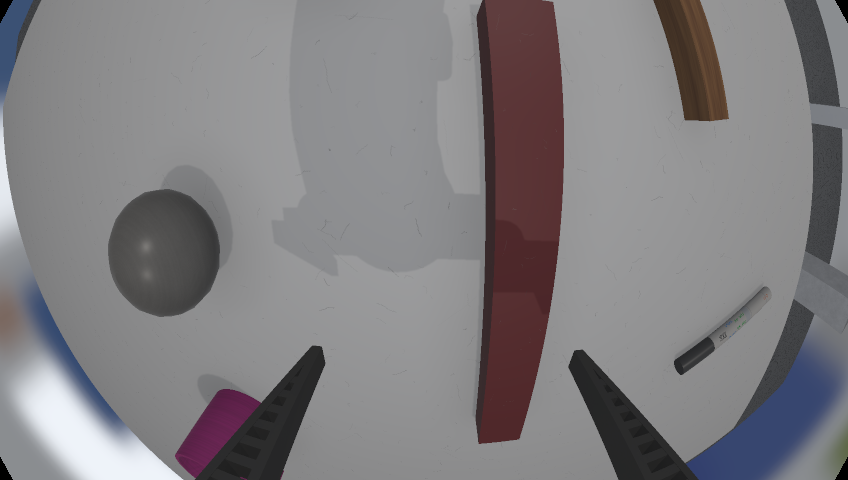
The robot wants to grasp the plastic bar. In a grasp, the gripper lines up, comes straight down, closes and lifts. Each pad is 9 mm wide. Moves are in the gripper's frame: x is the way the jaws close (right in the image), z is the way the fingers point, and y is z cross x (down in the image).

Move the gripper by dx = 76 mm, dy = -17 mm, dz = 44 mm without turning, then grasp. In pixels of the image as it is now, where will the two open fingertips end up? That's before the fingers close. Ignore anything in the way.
[502, 275] and [654, 274]

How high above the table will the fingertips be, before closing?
11 mm

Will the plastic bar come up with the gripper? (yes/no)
no

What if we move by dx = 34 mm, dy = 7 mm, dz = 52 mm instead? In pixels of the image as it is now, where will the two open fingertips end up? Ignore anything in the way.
[416, 306] and [584, 305]
